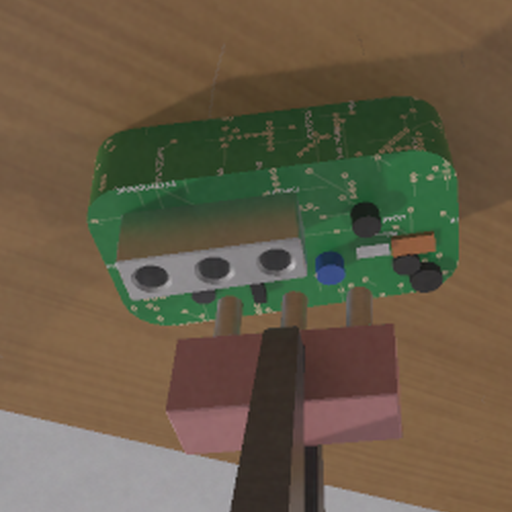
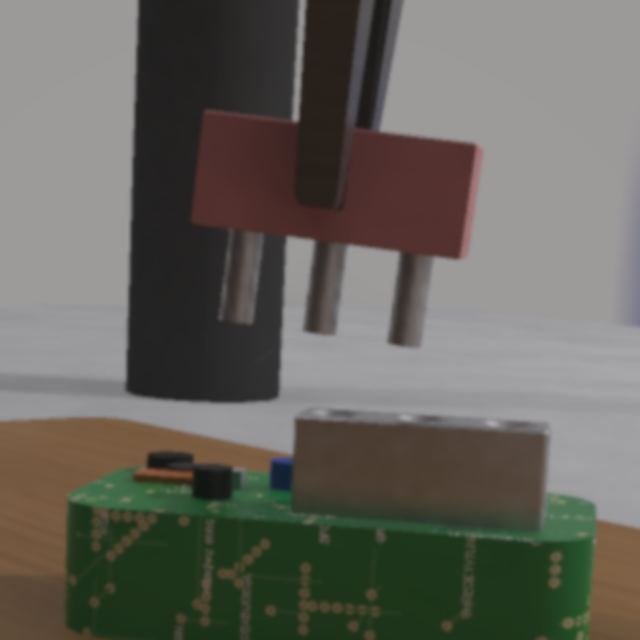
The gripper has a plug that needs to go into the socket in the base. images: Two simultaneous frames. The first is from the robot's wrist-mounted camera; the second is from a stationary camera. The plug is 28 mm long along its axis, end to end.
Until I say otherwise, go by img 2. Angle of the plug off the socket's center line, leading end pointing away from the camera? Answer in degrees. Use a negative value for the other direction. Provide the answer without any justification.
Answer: 1.1
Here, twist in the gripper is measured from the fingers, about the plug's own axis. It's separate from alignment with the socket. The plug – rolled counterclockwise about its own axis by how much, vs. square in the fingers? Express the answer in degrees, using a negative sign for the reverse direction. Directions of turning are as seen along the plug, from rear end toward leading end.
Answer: 0.0
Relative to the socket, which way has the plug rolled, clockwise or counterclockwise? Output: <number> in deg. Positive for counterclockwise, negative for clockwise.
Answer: 0.0
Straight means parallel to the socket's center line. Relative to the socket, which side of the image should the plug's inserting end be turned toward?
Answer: Right
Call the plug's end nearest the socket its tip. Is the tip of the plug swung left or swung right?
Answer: It's swung left.
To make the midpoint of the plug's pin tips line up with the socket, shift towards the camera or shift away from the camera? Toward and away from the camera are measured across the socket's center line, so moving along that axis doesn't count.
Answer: Towards
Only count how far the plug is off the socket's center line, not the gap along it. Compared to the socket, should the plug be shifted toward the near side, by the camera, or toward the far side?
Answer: Toward the near side, 1.3 mm.
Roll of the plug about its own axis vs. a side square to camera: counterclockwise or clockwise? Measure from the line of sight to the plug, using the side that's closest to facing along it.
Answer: Clockwise
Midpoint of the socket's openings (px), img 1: (214, 270)
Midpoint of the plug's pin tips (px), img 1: (295, 299)
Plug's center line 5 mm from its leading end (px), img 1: (293, 320)
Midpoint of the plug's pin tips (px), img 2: (319, 333)
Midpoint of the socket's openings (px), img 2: (423, 418)
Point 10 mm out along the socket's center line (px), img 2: (427, 346)
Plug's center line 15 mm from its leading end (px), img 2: (333, 225)
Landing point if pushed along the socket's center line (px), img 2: (315, 412)
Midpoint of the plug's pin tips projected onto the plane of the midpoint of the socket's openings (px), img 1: (292, 257)
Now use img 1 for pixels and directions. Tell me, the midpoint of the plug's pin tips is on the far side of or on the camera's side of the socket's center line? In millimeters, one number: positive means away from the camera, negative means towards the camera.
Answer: -3.3
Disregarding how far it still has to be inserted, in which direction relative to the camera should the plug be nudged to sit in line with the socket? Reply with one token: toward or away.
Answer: away
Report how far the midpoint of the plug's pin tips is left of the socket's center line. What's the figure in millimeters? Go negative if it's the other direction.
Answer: -14.9
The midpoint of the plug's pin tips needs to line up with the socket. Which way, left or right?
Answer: Left
